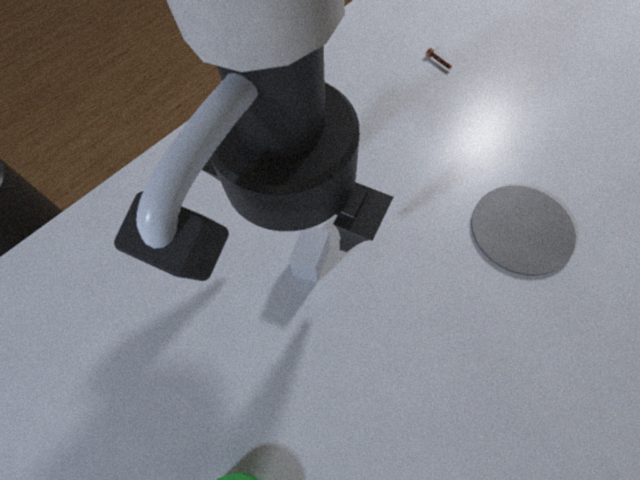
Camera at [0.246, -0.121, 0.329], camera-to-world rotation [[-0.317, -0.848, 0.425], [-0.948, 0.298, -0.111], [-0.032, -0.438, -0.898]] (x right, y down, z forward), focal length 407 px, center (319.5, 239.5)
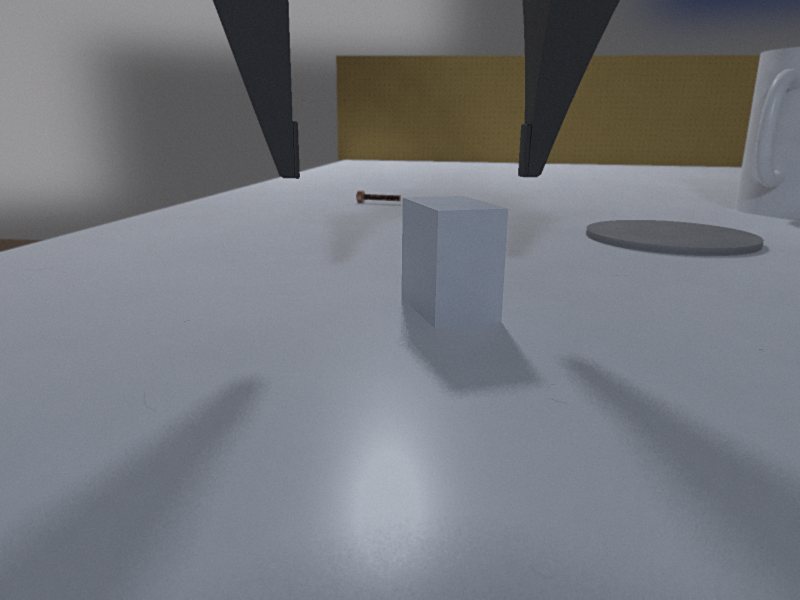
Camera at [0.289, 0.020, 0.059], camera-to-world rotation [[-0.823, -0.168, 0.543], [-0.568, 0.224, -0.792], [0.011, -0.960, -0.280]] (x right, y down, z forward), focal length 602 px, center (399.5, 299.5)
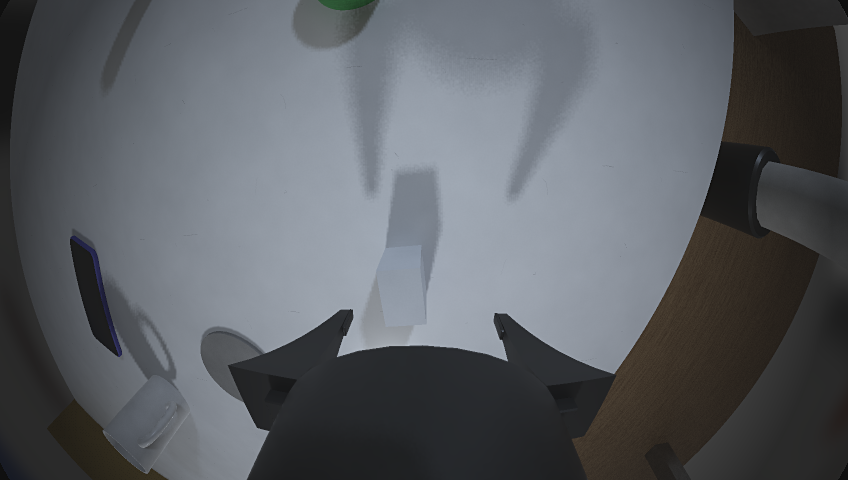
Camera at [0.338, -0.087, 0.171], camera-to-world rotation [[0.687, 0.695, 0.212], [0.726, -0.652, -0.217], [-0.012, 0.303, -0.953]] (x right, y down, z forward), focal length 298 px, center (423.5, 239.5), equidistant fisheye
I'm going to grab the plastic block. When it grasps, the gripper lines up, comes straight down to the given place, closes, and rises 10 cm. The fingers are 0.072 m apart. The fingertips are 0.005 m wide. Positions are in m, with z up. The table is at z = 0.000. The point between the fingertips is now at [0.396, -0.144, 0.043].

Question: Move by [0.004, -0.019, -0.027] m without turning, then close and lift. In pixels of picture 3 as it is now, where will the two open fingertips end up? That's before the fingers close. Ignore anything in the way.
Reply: [348, 311] and [465, 315]

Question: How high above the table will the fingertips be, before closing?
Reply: 0.016 m

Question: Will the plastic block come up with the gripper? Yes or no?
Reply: No
